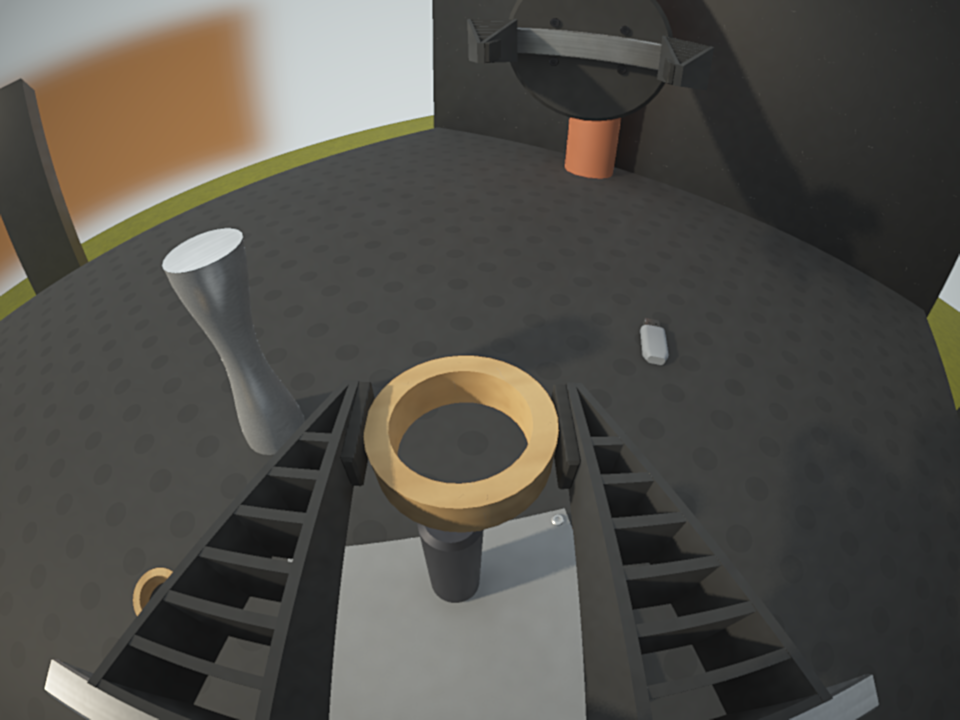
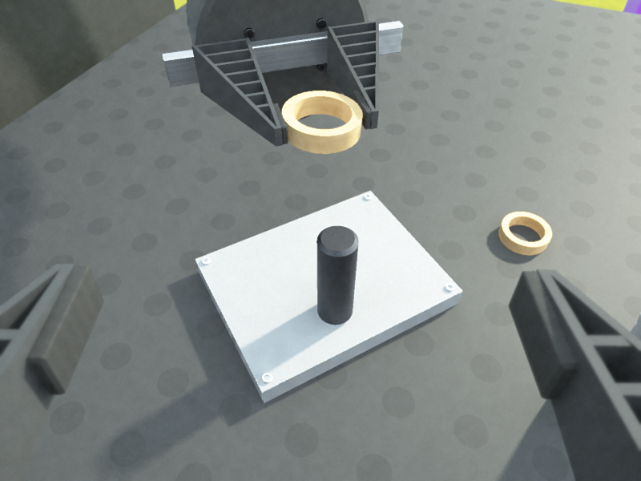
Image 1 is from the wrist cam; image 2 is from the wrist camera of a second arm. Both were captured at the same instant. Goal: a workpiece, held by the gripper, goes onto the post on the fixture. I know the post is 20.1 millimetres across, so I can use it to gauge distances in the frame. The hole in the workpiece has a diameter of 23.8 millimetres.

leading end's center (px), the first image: (462, 451)
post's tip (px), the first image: (450, 518)
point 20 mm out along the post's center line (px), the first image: (448, 484)
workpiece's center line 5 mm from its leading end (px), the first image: (461, 434)
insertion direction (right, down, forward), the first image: [-0.01, 0.74, 0.67]
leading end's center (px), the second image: (321, 130)
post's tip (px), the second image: (337, 237)
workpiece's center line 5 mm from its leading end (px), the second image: (322, 119)
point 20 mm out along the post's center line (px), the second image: (339, 207)
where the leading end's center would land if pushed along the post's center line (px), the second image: (321, 220)
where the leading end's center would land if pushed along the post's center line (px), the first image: (464, 559)
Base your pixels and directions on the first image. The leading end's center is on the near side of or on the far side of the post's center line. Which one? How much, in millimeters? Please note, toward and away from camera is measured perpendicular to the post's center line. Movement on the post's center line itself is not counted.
13 mm to the near side
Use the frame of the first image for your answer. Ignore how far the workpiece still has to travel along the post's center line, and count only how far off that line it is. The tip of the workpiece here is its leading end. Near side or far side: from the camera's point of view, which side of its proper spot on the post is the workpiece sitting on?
Near side
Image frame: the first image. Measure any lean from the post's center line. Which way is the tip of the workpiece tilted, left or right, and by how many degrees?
Right, 3 degrees
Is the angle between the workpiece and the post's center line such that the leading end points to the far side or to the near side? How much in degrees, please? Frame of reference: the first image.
0°
